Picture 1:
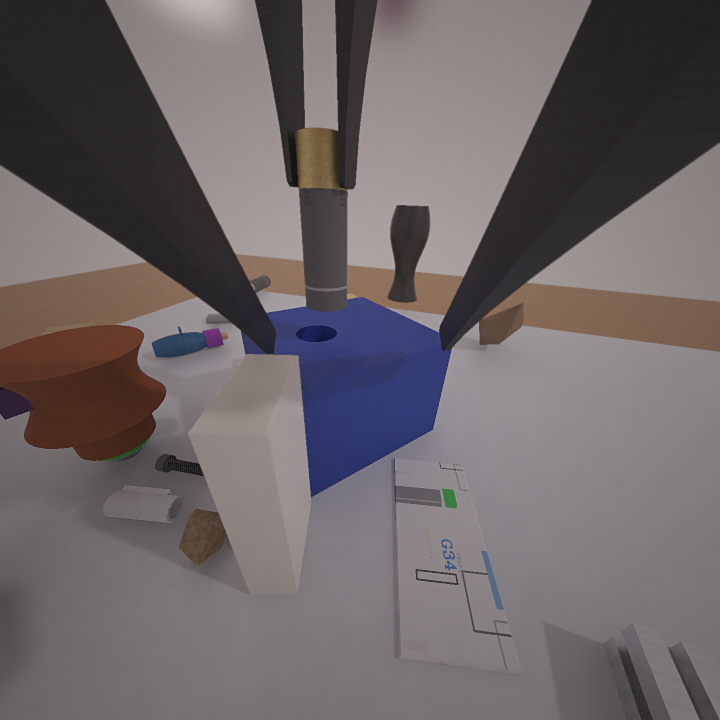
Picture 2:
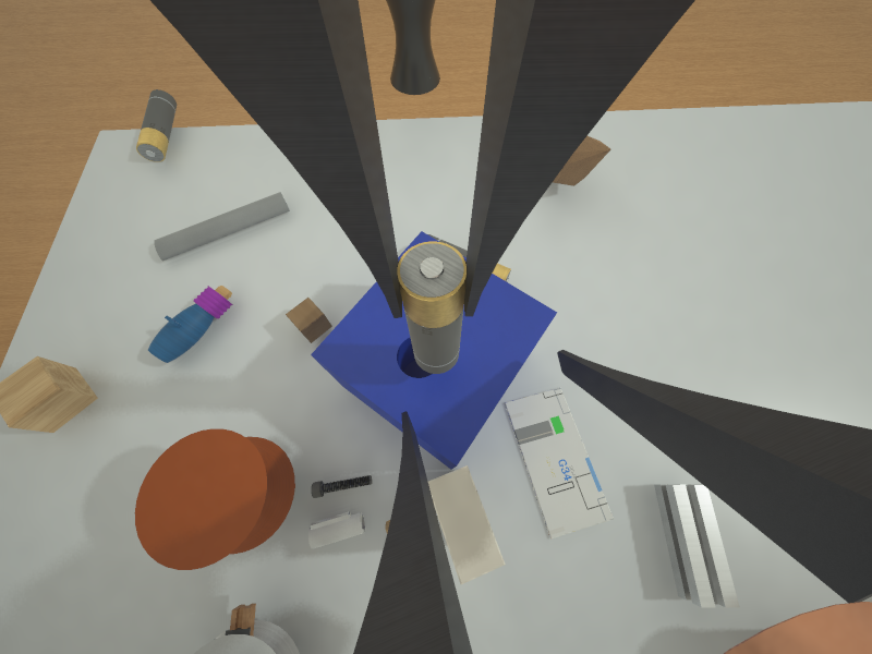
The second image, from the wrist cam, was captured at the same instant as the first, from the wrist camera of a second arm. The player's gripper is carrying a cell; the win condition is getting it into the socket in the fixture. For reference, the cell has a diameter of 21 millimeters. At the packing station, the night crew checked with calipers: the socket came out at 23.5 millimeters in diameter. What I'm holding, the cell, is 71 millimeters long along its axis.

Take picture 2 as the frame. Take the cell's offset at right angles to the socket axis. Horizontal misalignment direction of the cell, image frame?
right

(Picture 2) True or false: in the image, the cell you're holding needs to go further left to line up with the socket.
True

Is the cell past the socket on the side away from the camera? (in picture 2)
No

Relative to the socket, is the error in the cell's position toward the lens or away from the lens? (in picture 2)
Toward the lens

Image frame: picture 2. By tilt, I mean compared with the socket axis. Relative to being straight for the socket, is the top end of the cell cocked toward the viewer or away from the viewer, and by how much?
Away from the viewer, 2°

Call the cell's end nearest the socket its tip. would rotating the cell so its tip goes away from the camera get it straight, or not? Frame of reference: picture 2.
yes
